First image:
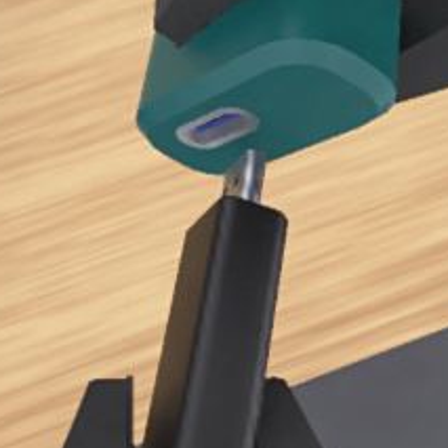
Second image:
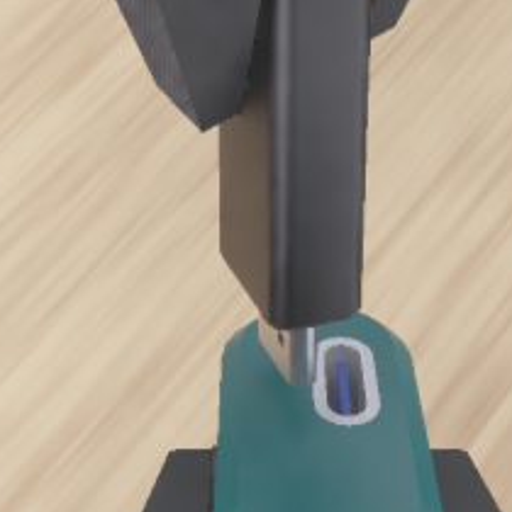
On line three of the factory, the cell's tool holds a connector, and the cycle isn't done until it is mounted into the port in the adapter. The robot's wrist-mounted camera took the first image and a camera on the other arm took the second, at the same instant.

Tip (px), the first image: [246, 163]
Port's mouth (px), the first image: [216, 128]
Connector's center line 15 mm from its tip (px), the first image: [222, 296]
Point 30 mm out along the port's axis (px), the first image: [168, 412]
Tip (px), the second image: [287, 359]
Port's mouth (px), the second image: [344, 379]
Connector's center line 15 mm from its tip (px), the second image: [288, 191]
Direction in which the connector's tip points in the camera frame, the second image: [0.00, 0.95, 0.33]
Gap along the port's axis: 2.0 mm
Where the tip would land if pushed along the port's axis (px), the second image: [286, 379]
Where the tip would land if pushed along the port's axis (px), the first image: [248, 146]

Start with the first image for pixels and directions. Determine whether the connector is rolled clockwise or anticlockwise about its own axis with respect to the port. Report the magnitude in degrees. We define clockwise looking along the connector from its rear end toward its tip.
21 degrees anticlockwise

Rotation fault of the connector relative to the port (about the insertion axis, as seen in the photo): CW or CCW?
CCW

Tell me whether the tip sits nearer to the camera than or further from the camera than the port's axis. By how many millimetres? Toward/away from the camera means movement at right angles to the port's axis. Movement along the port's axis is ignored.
2.8 mm further

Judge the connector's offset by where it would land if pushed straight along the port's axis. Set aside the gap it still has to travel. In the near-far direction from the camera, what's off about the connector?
It's too far from the camera.

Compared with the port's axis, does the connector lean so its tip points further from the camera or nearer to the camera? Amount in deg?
2 degrees nearer

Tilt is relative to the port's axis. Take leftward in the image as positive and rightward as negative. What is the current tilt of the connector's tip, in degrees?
-2°

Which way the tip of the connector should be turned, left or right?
It should be turned to the left.

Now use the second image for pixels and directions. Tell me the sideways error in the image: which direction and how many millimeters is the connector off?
Left, 4.6 mm

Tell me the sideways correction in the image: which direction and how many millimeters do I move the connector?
Right, 4.6 mm
